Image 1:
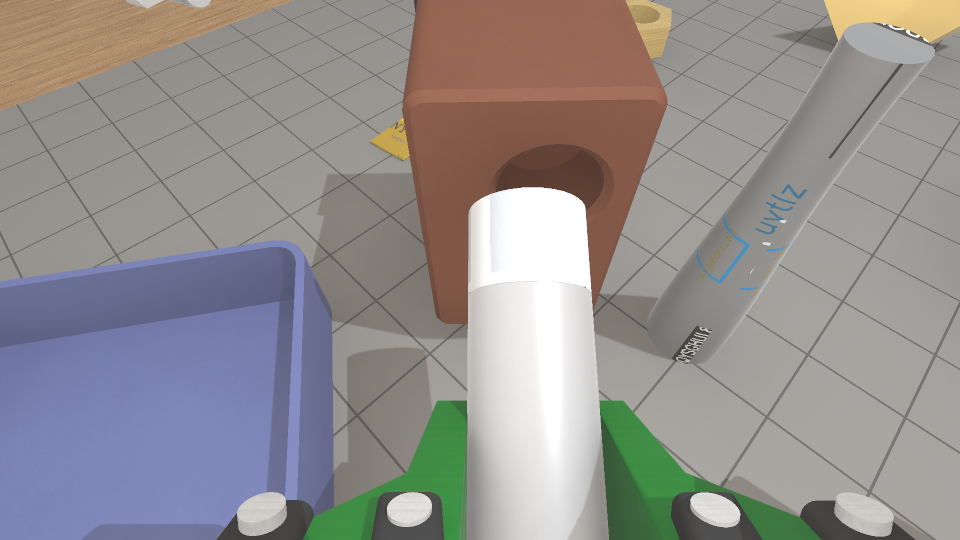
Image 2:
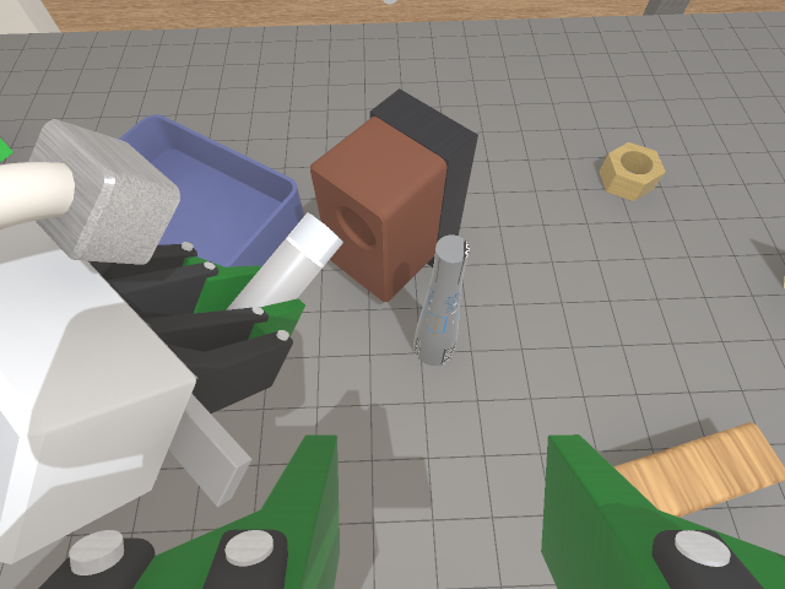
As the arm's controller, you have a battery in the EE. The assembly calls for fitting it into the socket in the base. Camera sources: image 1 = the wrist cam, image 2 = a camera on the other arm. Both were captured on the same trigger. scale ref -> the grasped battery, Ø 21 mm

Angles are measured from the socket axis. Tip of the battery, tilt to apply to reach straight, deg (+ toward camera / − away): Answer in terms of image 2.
-17°
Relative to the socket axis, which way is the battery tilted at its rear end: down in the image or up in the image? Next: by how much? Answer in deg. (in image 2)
9° down
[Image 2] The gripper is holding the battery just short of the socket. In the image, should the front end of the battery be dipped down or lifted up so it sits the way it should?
down
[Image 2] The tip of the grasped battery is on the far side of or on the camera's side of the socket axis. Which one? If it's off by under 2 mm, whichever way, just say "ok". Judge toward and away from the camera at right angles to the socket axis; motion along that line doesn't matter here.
Camera's side
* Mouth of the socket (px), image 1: [550, 194]
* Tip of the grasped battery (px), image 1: [526, 212]
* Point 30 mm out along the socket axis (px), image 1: [568, 317]
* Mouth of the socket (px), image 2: [356, 228]
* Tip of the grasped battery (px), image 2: [325, 227]
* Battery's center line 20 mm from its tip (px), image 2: [297, 261]
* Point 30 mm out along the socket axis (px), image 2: [310, 269]
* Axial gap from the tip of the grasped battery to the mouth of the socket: 12 mm
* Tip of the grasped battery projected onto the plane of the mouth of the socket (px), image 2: [344, 211]
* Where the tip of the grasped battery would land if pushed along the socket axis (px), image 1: [521, 166]
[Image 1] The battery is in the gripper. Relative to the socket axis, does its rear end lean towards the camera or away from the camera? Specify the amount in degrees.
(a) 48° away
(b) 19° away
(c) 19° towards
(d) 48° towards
b
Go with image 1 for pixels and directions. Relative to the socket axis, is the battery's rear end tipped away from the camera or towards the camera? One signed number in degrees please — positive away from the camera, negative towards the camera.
19
